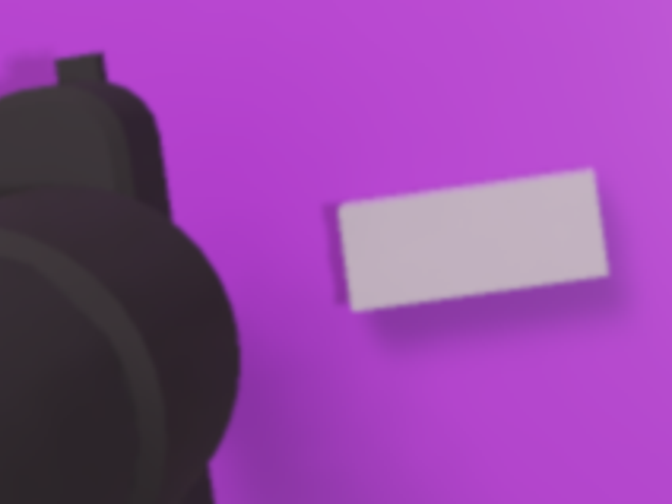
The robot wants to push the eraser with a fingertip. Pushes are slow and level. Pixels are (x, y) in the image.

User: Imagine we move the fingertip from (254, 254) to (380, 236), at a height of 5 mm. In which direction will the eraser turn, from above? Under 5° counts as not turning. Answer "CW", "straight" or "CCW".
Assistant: straight
